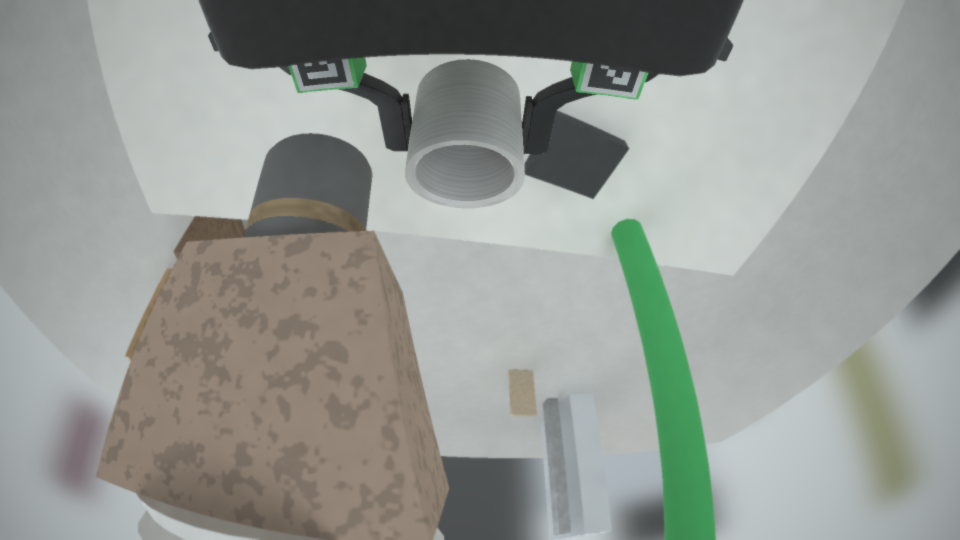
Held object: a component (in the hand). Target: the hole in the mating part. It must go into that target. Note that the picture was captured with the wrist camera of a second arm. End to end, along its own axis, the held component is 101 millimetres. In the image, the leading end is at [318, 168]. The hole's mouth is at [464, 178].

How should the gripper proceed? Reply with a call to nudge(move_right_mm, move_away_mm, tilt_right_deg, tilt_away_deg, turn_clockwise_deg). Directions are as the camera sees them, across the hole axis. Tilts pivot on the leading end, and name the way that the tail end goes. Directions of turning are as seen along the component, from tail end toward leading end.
nudge(36.8, 7.0, -2, 2, 0)
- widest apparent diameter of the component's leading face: 103 px
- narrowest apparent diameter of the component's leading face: 61 px
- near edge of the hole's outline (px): [477, 148]
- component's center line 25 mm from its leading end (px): [301, 266]
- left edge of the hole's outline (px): [415, 171]
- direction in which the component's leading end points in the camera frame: [-0.03, -0.93, 0.36]
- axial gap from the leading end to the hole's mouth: 7.3 mm
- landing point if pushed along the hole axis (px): [325, 144]
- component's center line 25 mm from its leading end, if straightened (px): [296, 267]
